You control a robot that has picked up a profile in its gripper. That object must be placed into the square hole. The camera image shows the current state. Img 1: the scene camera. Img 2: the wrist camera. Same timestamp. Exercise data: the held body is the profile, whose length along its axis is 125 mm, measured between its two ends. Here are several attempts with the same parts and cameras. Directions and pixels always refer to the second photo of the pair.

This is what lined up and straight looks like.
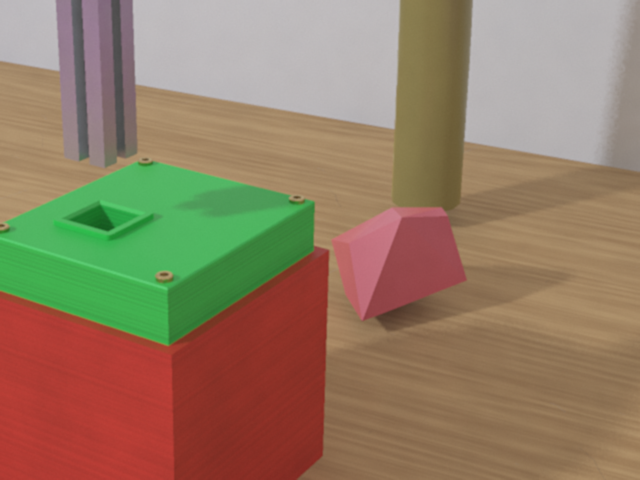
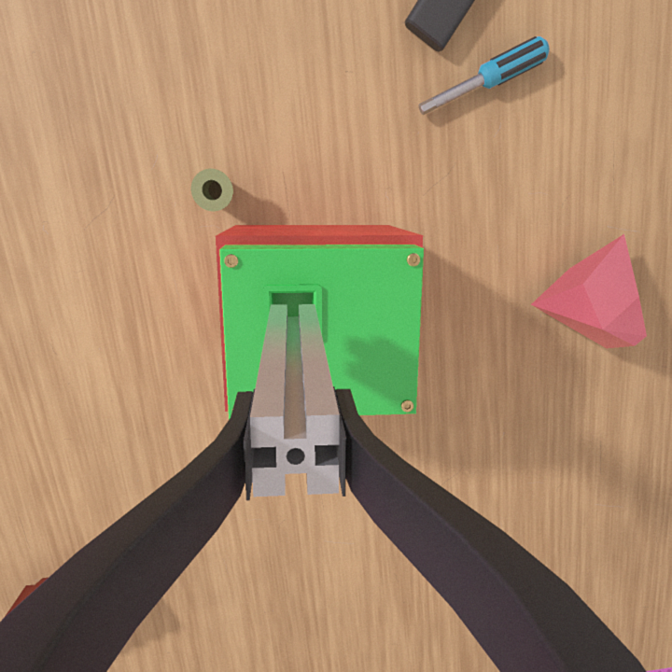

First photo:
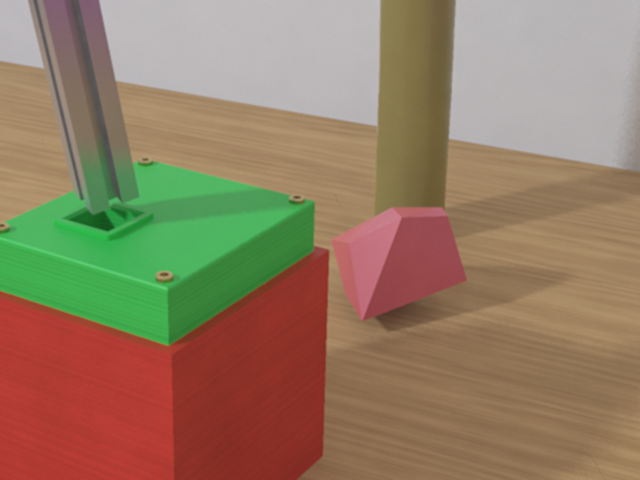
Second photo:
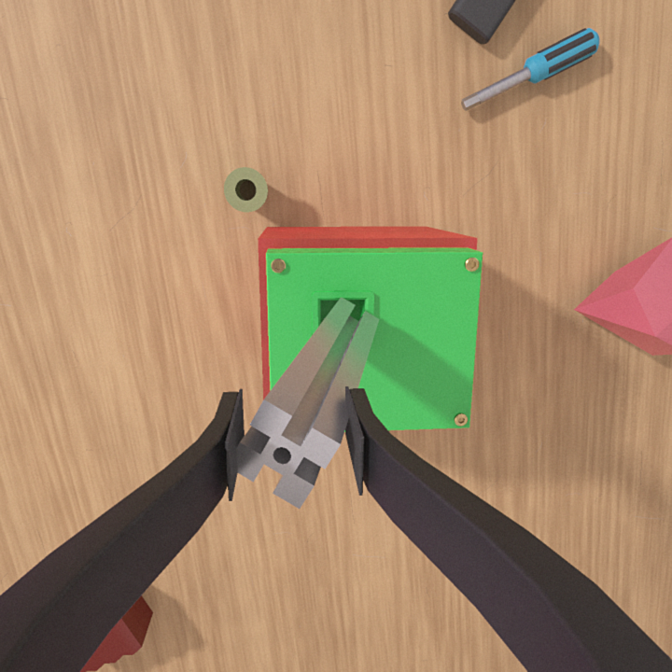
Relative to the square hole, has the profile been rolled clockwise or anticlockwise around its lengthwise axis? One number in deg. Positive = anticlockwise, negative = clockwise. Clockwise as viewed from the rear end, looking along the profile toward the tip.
-29.0
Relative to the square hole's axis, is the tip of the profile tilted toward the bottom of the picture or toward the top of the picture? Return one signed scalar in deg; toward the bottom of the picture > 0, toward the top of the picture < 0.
0.0
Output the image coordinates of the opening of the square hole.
(342, 322)
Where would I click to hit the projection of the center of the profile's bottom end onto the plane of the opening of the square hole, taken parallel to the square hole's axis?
(347, 322)
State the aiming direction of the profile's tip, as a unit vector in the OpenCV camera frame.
[0.15, -0.26, 0.96]

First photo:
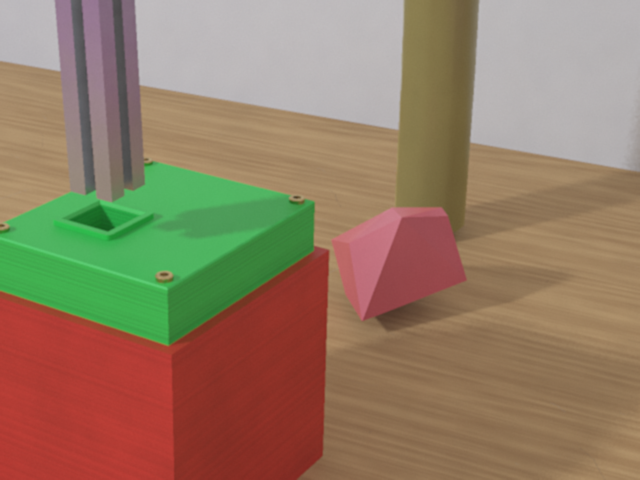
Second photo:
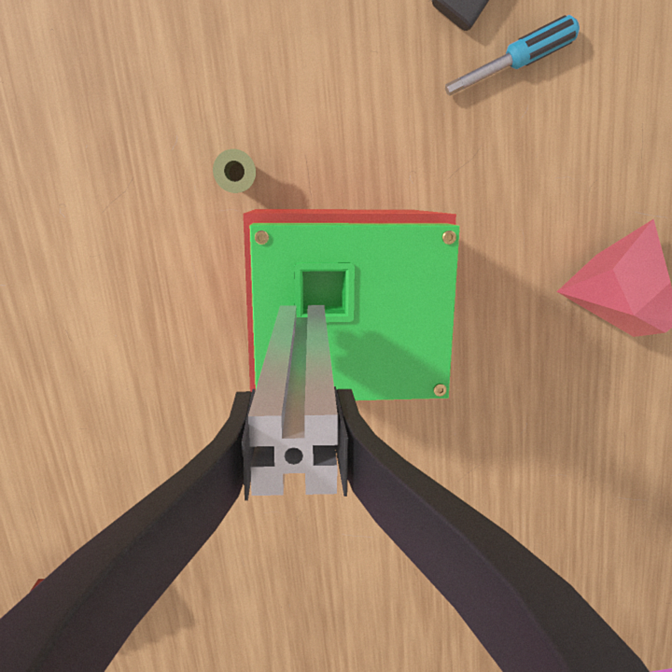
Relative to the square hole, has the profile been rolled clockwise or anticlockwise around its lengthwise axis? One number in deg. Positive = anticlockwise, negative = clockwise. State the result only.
0.1
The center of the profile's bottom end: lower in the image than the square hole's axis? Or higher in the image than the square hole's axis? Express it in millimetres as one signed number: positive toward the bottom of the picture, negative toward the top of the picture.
12.2
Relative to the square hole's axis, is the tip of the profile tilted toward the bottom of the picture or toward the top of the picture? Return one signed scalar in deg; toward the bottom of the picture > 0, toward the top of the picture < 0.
0.1
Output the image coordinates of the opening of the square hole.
(324, 293)
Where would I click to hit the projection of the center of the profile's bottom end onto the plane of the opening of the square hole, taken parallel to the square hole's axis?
(301, 318)
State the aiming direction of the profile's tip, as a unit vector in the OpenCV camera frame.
[-0.05, -0.25, 0.97]

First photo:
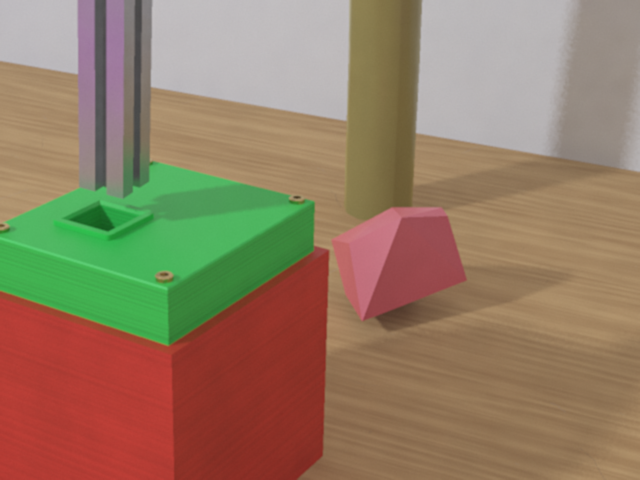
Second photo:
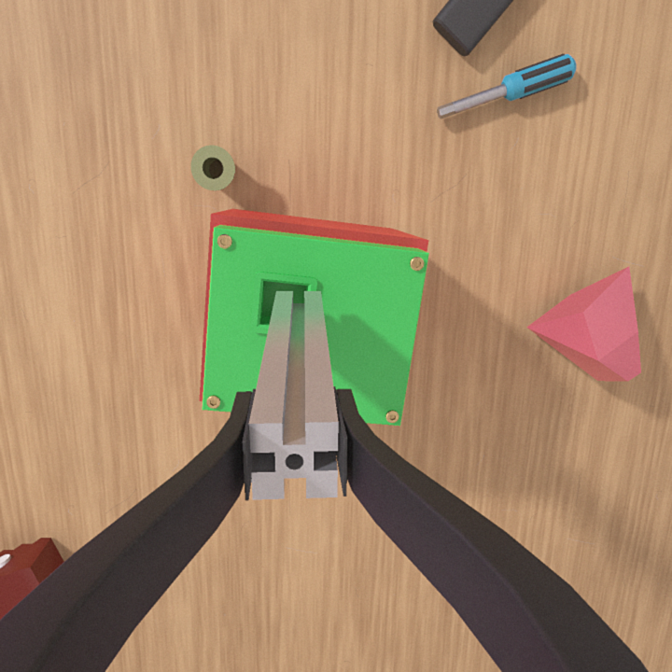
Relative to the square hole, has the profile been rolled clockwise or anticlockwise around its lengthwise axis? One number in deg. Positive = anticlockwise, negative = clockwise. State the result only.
6.9
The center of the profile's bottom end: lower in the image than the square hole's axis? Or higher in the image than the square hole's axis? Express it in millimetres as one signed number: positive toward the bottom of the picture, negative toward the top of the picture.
1.1
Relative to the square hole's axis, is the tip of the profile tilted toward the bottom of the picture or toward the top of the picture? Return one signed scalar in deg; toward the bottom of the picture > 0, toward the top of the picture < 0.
-3.5
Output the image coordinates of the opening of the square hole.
(283, 305)
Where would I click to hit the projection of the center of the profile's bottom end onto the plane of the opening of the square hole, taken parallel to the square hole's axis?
(298, 307)
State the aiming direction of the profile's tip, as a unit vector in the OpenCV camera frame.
[-0.06, -0.32, 0.95]

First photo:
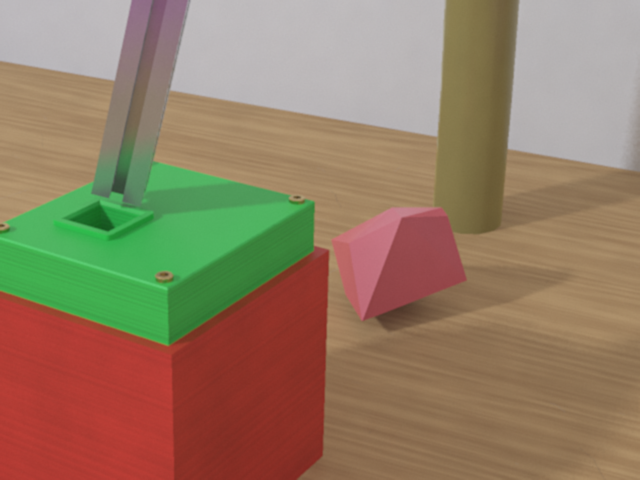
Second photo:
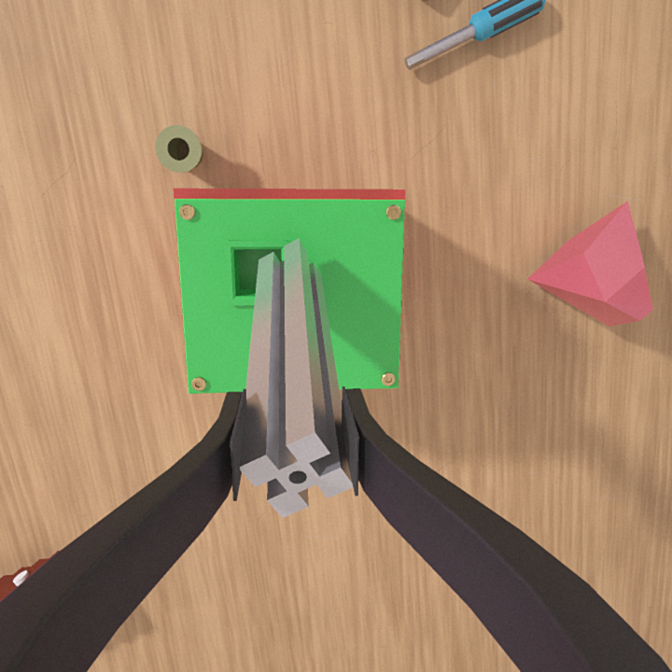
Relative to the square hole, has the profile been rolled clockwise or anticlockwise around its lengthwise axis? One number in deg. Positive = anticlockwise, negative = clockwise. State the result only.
29.0
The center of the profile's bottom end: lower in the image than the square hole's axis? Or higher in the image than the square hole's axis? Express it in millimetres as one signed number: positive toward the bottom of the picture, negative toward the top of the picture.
-3.2
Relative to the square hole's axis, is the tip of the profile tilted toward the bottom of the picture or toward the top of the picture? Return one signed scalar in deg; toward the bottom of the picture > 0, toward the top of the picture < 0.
-15.8
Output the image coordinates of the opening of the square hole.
(258, 273)
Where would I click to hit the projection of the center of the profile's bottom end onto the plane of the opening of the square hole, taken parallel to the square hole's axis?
(290, 265)
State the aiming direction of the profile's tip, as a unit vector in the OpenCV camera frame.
[-0.09, -0.51, 0.86]
